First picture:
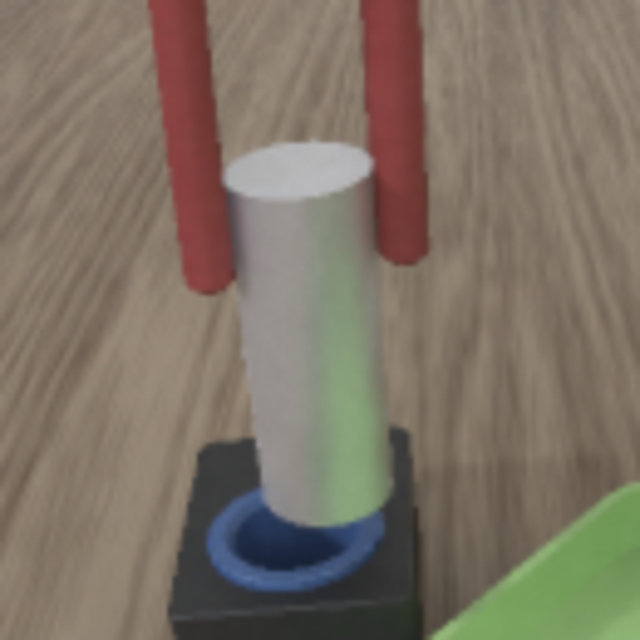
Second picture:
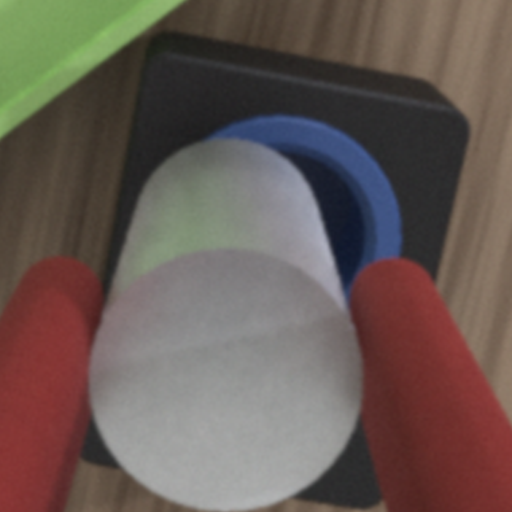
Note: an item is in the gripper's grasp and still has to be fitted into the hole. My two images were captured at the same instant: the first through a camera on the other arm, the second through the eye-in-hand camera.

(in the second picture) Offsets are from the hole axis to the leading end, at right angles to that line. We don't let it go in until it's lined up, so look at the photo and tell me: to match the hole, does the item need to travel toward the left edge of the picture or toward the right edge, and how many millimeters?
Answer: Toward the right edge, 7.3 mm
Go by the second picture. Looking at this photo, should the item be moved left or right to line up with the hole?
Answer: It should be moved right.
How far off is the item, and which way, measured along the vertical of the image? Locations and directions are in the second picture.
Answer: 4.1 mm toward the top
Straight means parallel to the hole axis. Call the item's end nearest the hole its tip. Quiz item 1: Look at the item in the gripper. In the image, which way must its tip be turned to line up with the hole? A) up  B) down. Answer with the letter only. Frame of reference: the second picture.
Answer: A
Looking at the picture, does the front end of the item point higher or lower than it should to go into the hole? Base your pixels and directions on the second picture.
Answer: lower
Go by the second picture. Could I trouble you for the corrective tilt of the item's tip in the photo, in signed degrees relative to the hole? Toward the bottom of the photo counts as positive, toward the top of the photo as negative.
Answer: -2°
